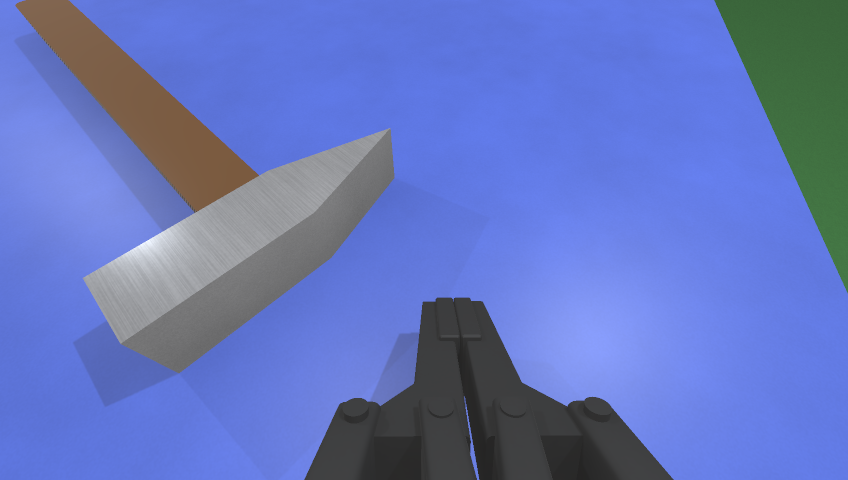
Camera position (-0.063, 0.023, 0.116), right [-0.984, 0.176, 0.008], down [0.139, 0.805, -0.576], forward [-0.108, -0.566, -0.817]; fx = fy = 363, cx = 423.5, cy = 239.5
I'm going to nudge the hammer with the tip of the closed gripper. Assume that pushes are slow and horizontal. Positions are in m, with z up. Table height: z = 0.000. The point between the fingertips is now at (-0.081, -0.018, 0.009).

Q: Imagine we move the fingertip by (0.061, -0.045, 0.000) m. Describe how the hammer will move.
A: It slides along with almost no turn.
